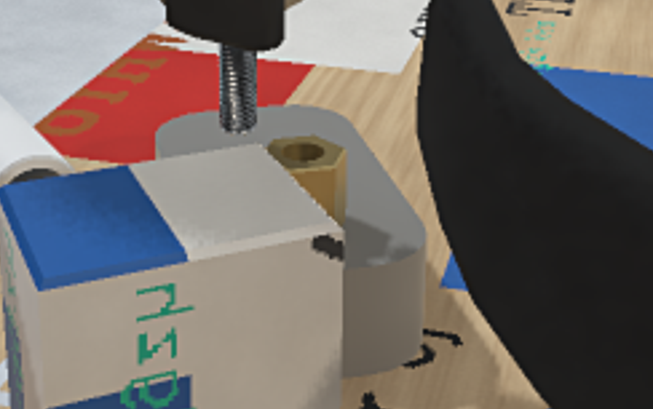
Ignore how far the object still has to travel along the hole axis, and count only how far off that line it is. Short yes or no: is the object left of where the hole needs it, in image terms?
Yes
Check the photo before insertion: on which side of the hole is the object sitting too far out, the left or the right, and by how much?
The left, 10.2 mm
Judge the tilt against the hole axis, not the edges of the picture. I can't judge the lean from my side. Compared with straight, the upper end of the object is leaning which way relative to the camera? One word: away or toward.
toward
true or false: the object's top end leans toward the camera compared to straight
true
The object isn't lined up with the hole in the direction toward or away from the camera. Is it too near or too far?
Too far
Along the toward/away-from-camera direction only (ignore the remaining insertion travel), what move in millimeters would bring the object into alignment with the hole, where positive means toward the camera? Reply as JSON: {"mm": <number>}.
{"mm": 4.6}
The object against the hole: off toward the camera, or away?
away
